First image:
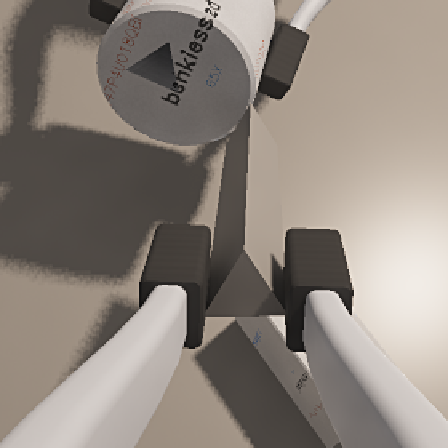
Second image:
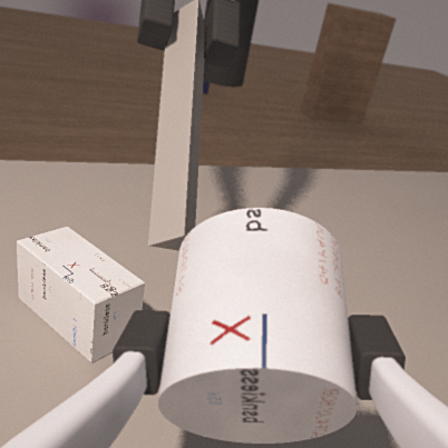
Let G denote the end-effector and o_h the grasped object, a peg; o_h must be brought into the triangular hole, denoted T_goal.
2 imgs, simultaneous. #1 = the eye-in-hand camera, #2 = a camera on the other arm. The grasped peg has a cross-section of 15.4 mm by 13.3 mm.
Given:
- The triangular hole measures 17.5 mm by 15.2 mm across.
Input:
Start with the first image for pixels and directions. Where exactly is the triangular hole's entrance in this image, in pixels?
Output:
[157, 68]
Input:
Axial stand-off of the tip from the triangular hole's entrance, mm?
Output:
6.1 mm
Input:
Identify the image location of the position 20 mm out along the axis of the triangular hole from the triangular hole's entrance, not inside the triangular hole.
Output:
[139, 104]
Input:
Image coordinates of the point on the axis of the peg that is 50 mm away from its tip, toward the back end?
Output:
[248, 197]
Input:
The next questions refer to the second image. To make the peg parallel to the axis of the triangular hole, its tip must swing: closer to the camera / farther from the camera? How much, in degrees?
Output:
closer, 18°
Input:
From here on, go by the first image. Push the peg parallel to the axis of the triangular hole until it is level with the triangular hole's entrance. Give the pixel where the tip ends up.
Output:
[254, 119]
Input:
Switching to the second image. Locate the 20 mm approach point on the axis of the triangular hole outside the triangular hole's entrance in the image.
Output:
[279, 209]
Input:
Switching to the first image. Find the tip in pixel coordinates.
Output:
[251, 131]
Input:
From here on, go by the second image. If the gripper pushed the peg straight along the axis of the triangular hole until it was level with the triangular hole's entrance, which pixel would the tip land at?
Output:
[173, 260]
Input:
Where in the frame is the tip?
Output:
[175, 245]
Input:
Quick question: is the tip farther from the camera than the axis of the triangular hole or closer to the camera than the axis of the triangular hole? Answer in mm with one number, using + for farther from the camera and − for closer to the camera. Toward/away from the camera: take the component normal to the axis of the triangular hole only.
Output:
5.5
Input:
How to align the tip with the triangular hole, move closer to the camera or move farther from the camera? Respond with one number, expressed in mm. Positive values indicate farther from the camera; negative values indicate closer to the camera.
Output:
-5.5
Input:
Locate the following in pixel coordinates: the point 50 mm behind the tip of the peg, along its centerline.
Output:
[184, 111]
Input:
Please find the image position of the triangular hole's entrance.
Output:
[279, 257]
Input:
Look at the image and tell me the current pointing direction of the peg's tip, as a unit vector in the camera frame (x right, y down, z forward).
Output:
[-0.01, 0.94, -0.33]
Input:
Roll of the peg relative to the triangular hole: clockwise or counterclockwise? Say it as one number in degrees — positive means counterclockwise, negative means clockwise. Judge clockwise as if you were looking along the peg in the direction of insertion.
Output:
25
